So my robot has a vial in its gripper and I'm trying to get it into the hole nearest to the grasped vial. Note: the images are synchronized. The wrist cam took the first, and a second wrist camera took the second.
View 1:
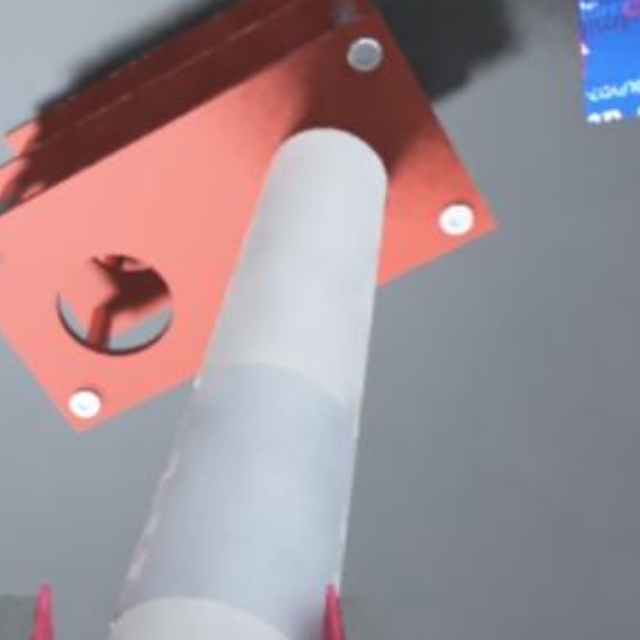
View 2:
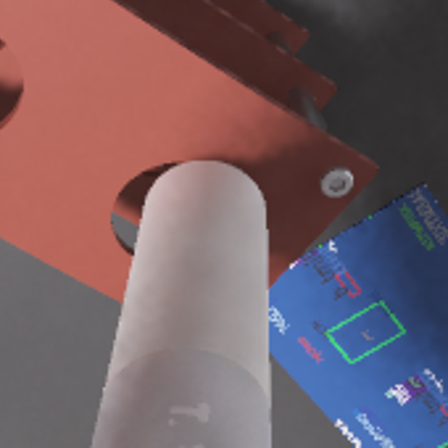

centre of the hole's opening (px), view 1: (325, 198)
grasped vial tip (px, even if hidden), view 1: (327, 178)
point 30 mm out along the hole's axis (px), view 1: (348, 288)
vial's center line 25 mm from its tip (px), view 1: (308, 262)
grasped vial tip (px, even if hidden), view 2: (205, 213)
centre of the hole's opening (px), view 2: (176, 216)
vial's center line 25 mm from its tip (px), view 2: (198, 284)
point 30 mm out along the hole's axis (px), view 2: (200, 330)
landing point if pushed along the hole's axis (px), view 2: (203, 205)
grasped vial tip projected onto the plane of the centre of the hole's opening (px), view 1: (326, 172)
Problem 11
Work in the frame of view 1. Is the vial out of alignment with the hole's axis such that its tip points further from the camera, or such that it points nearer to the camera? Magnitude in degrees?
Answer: 2° nearer
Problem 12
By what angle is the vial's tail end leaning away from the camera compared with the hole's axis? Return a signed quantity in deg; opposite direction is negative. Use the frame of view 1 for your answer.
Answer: 2
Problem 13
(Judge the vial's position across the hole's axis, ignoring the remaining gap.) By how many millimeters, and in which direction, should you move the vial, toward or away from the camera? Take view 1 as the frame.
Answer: 4.7 mm away from the camera
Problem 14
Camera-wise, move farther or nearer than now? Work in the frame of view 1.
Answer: Farther
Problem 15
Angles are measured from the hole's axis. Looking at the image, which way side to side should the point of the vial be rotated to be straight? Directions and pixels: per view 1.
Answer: Left
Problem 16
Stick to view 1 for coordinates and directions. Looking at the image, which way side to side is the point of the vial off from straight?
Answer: Right
